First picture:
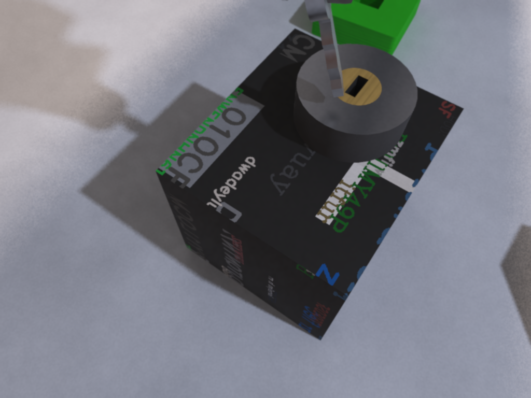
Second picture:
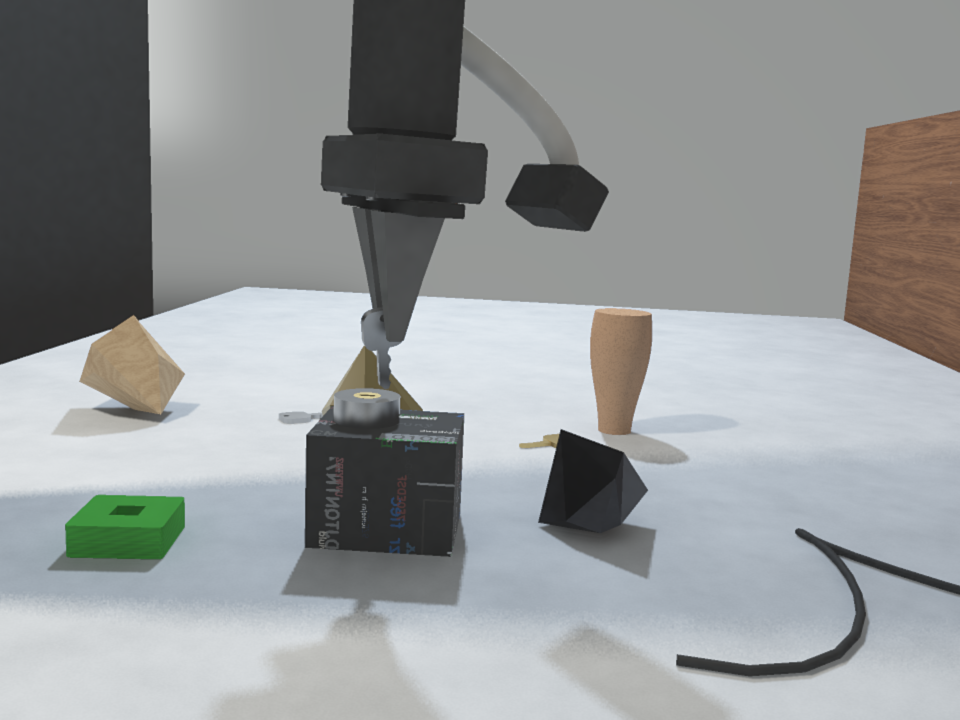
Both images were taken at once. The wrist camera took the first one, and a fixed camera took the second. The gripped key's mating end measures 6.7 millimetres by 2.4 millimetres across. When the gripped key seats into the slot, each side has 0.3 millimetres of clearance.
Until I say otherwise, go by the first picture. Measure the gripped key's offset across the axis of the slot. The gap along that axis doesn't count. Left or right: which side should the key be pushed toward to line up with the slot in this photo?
right
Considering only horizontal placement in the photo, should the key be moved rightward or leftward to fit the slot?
It should be moved rightward.
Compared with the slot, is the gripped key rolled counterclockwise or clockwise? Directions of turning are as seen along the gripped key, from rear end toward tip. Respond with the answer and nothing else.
Counterclockwise
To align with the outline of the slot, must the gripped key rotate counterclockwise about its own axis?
No
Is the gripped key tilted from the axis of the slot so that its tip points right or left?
Right
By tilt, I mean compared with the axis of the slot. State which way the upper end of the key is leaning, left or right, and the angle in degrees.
Left, 19 degrees
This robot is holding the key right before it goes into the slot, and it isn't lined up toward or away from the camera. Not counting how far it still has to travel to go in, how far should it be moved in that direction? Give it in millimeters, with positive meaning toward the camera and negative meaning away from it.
-8.1 mm
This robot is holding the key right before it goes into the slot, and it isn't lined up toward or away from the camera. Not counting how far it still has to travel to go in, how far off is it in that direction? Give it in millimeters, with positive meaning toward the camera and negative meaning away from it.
+8.1 mm
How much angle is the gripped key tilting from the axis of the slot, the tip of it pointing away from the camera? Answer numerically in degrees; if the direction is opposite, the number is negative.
-8
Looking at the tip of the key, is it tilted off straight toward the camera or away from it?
Toward
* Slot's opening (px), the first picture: (356, 86)
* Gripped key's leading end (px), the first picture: (338, 94)
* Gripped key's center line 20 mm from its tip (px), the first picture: (324, 15)
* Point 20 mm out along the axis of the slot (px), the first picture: (374, 20)
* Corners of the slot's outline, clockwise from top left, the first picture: (358, 75), (368, 80), (354, 97), (344, 92)
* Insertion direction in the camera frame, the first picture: [-0.01, 0.48, 0.88]
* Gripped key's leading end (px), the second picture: (386, 387)
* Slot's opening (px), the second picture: (367, 395)
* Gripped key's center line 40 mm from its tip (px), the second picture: (382, 311)
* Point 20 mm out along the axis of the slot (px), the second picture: (368, 353)
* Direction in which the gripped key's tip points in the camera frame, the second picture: [-0.01, 0.86, 0.52]
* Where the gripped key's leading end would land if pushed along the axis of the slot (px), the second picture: (385, 396)
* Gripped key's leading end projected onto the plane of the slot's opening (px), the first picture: (336, 106)
